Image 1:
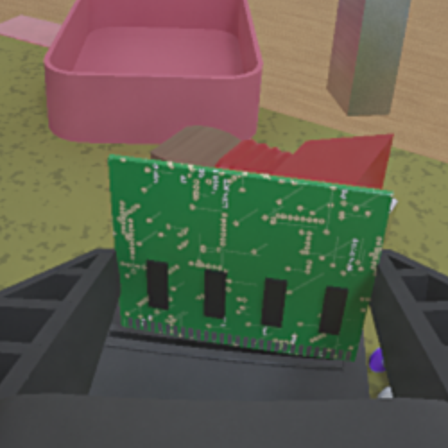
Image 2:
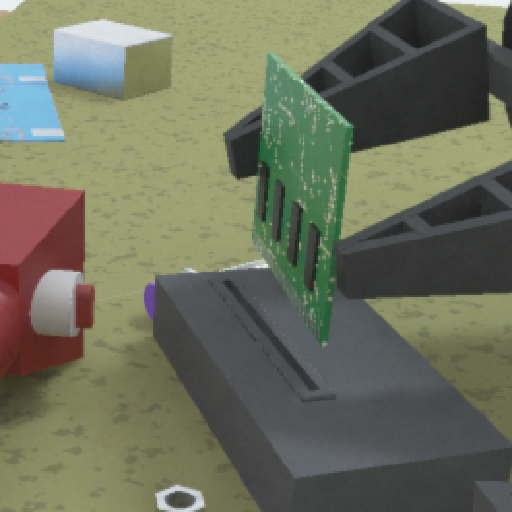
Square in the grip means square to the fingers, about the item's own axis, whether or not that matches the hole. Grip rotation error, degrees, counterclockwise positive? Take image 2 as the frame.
-8.1°

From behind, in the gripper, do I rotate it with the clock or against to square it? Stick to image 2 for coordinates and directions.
against

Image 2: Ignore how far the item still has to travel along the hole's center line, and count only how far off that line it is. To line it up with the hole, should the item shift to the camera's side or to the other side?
the camera's side

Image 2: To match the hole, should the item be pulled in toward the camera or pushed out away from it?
Pulled in

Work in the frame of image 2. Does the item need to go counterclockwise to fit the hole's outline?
Yes

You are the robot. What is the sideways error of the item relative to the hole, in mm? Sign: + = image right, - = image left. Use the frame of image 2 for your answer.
+4.0 mm

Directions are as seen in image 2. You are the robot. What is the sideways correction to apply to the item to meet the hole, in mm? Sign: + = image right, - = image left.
-4.0 mm

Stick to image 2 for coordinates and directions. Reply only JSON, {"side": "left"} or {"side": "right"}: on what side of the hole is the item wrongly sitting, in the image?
{"side": "right"}
